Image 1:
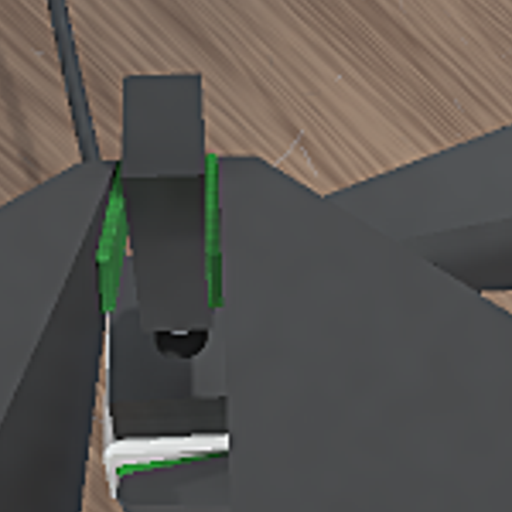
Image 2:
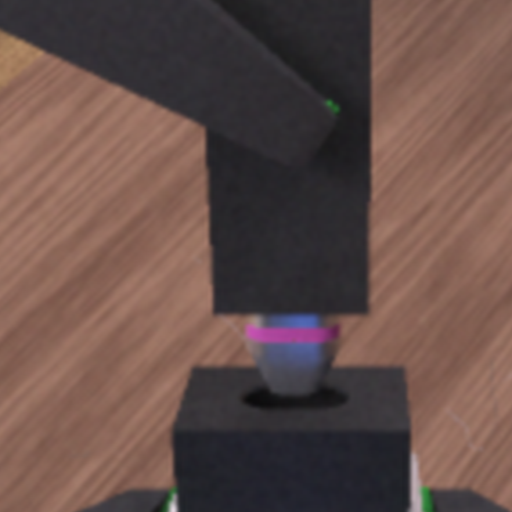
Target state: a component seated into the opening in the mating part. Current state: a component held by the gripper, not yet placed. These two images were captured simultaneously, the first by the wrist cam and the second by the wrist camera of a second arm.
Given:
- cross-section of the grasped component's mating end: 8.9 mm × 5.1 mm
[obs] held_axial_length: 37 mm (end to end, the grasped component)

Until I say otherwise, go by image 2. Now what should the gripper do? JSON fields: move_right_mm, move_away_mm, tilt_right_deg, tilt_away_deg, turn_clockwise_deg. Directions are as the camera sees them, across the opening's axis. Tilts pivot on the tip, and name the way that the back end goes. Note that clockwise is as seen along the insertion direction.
{"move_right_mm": 0.0, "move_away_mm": 0.0, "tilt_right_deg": 0, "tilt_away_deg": 0, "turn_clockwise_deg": 0}
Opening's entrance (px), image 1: [180, 322]
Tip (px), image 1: [180, 319]
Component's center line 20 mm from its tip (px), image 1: [171, 224]
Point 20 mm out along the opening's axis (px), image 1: [172, 228]
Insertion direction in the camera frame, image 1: [-0.01, 0.65, 0.76]
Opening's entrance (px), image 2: [295, 396]
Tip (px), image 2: [295, 389]
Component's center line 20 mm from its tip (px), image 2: [291, 180]
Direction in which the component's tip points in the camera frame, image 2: [0.00, 0.91, 0.43]
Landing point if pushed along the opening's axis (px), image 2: [295, 396]
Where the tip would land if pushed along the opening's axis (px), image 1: [180, 322]
